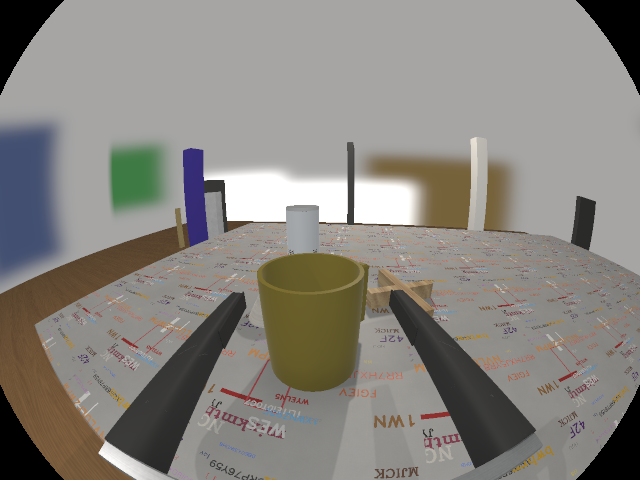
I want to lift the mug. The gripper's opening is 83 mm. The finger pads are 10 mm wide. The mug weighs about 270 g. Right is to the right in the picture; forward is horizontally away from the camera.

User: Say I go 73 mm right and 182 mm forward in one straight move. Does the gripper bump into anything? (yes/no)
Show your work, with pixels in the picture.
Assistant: Path of the gripper's tip: (317, 300) to (371, 231)
Height above the table: 105 mm to 105 mm
After 27 mm, a finger hits the mug at (270, 287).
Answer: yes
